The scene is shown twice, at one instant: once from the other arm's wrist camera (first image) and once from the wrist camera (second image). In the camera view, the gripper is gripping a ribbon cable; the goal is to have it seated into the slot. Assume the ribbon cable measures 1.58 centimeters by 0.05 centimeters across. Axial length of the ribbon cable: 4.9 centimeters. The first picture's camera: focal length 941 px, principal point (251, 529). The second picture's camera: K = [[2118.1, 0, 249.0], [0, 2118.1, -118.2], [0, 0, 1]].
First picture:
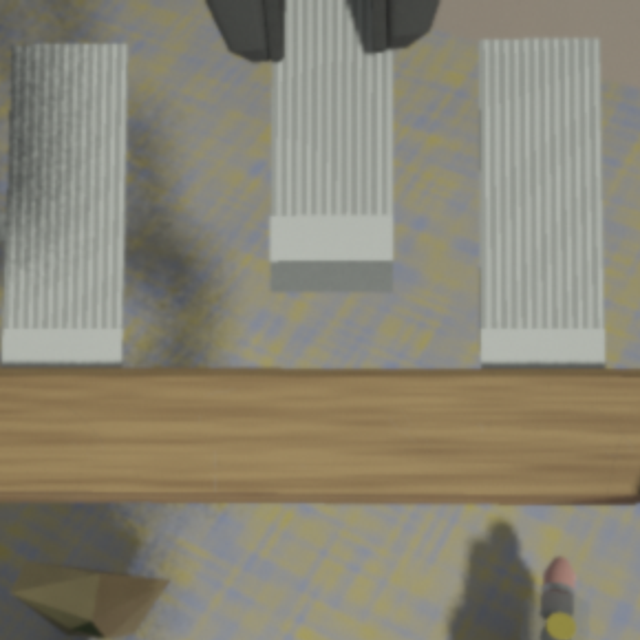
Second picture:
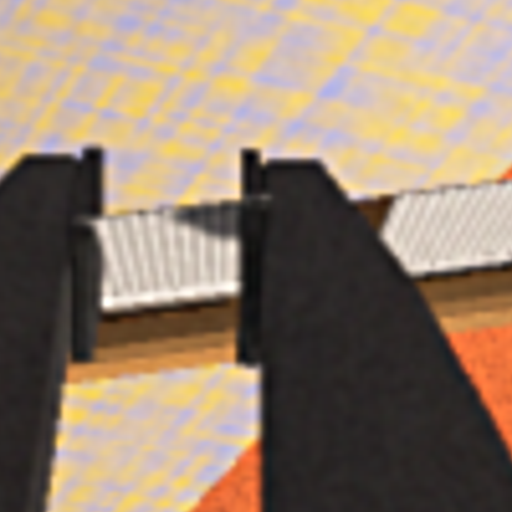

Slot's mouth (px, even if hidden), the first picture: (300, 374)
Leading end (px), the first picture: (331, 291)
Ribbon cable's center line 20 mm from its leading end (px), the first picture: (331, 141)
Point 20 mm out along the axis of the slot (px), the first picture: (301, 224)
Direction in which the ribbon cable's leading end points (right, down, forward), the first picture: [-0.01, 1.00, -0.07]
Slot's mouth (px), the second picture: (145, 307)
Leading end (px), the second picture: (182, 301)
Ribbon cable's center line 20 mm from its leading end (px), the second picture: (178, 268)
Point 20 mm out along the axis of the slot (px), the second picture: (138, 276)
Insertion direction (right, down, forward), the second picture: [-0.01, 0.34, 0.94]
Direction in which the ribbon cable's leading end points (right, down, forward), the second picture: [-0.01, 0.34, 0.94]
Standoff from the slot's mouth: 10.6 mm
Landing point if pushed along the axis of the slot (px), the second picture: (184, 316)
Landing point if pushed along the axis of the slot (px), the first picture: (331, 372)
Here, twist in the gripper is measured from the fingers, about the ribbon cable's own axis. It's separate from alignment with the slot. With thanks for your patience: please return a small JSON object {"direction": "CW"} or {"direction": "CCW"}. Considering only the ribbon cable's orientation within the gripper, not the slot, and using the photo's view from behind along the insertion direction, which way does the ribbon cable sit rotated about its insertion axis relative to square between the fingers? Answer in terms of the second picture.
{"direction": "CCW"}
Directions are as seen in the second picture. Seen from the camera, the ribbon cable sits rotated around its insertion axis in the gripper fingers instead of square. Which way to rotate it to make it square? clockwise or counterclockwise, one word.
clockwise
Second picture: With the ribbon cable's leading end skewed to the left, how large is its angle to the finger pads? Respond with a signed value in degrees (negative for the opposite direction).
0.0
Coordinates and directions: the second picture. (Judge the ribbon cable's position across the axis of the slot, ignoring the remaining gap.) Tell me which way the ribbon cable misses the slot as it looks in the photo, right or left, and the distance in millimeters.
Right, 4.1 millimeters
